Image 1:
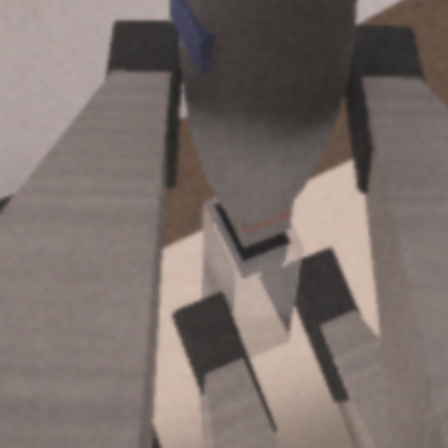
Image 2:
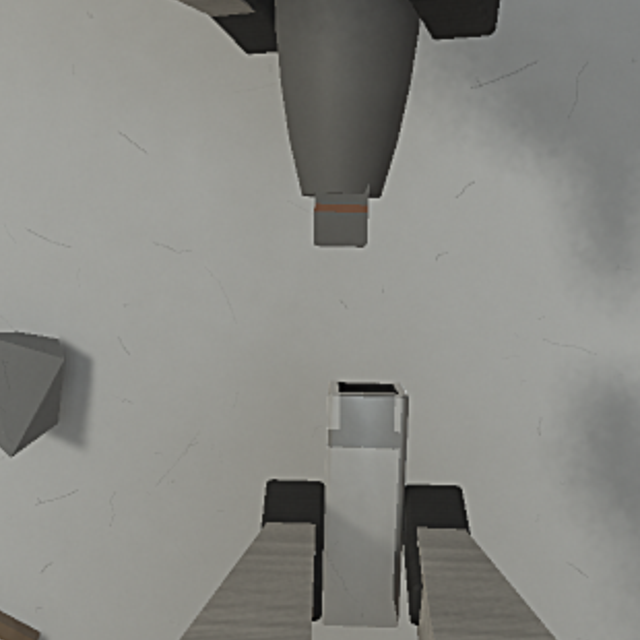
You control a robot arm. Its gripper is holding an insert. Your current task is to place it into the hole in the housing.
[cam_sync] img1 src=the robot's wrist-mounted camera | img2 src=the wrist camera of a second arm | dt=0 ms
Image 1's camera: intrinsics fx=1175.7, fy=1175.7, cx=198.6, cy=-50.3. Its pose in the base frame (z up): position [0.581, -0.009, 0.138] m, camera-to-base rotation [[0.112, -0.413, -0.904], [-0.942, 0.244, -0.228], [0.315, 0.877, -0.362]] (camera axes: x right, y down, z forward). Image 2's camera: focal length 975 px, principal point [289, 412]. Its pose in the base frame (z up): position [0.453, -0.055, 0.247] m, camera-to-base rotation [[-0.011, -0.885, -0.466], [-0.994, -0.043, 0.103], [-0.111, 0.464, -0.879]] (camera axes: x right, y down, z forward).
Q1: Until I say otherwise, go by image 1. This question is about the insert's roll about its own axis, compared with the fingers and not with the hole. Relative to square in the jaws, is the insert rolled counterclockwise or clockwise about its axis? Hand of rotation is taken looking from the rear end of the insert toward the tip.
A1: counterclockwise
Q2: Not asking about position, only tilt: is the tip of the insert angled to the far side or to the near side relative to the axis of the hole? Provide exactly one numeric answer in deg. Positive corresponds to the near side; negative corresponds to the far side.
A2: 0
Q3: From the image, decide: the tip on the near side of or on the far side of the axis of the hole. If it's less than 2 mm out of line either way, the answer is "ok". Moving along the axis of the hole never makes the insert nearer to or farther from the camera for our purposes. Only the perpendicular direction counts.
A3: near side
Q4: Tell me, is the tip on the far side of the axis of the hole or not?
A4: no
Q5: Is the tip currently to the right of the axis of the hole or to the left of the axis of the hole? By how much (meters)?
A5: 0.000 m
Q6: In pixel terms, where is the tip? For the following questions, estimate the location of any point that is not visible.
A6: [252, 211]
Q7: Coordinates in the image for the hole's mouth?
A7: [252, 223]
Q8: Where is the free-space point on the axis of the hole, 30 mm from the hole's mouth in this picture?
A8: [260, 122]
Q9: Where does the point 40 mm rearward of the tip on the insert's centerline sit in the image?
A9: [265, 45]
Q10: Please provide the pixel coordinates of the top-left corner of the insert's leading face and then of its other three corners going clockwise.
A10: [217, 193], [259, 177], [288, 229], [244, 247]
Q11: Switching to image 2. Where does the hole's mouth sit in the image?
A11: [367, 387]
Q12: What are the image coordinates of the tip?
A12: [339, 246]
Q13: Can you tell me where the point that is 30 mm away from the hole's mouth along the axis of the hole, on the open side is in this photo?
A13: [374, 191]
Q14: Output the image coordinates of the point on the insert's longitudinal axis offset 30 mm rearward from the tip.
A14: [347, 28]
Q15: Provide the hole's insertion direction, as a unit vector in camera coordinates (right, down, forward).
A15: [-0.03, 0.99, 0.16]
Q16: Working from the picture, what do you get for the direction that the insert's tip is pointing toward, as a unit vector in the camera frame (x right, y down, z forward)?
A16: [-0.03, 0.99, 0.16]
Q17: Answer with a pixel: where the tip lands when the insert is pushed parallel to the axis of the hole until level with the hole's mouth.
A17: [334, 394]
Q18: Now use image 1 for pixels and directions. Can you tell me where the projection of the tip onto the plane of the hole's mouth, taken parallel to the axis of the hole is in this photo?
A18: [247, 279]
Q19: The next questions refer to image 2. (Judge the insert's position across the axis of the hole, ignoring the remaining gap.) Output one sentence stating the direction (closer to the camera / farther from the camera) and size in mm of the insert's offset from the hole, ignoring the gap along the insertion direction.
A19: The insert is 9 mm closer to the camera.
